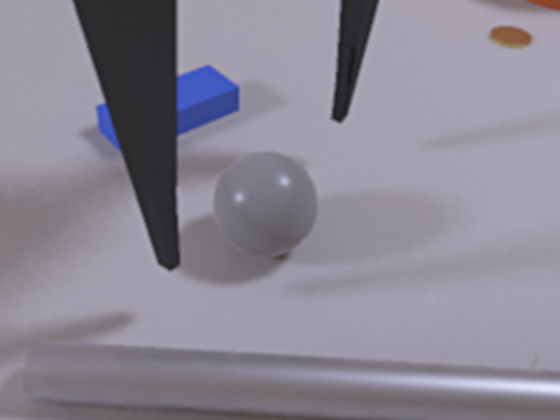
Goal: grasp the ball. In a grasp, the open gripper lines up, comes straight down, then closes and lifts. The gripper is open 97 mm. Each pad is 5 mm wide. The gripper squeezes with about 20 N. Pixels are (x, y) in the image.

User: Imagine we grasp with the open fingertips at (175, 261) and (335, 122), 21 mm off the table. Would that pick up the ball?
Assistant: Yes.
